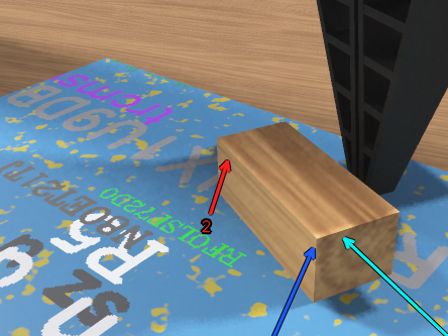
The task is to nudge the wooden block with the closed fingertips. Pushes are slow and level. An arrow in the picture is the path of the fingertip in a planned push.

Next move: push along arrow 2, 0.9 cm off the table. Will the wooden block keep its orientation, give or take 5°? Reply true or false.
false
